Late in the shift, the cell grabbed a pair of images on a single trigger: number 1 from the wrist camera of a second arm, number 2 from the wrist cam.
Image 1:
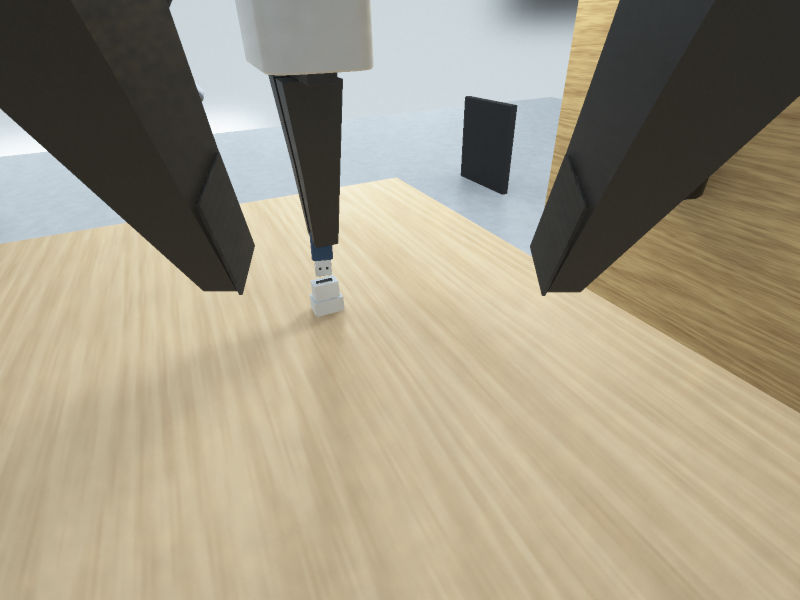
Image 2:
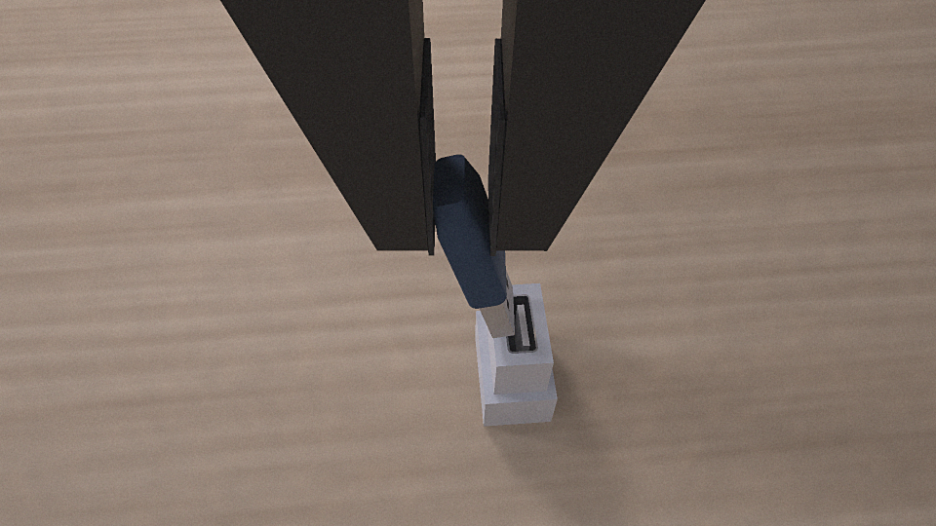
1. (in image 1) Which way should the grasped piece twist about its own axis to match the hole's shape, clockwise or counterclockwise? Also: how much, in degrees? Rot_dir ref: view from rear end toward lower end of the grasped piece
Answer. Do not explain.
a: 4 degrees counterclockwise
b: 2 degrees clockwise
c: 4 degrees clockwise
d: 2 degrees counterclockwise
a
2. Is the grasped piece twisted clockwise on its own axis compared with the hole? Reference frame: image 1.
yes
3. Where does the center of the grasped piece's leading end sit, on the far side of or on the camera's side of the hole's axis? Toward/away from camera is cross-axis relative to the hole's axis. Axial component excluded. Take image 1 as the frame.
far side
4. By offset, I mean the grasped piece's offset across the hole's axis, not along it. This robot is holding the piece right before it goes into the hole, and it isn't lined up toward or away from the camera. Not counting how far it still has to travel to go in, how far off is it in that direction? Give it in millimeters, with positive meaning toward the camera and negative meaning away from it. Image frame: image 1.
-3.5 mm
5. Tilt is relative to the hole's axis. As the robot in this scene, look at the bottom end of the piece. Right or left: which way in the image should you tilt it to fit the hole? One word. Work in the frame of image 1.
right
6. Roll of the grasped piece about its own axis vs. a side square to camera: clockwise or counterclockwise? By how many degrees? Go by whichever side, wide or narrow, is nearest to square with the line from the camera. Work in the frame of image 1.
Hard to tell from this view: somewhere between 4 degrees clockwise and 26 degrees counterclockwise. I'd look again from closer, or from another side.
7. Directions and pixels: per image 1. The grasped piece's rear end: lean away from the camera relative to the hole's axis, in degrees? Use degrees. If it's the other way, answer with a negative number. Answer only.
17
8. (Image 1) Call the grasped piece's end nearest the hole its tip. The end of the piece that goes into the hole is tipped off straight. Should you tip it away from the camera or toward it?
away
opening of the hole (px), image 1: [324, 280]
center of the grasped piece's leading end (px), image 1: [323, 275]
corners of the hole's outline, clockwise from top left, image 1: [315, 281], [331, 277], [333, 280], [317, 284]
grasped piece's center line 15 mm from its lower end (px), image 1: [322, 255]
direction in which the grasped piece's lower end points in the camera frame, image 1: [0.04, 0.96, 0.26]
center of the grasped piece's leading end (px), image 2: [503, 312]
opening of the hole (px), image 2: [519, 323]
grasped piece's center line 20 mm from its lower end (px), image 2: [476, 247]
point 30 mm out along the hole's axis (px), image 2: [532, 231]
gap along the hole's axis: 2.9 mm
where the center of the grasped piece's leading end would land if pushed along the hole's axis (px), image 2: [502, 319]
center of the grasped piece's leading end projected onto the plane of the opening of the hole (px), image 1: [324, 278]
